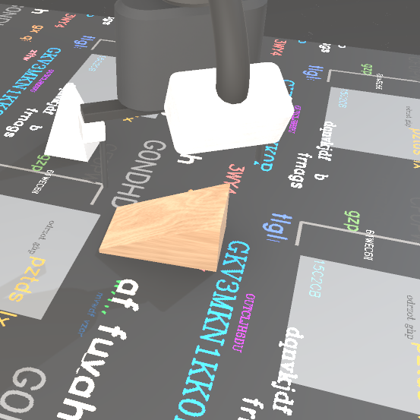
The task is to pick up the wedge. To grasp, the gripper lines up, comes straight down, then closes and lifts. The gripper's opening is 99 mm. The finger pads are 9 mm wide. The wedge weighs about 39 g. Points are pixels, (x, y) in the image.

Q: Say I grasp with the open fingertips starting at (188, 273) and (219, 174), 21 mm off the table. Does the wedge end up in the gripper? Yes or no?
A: Yes
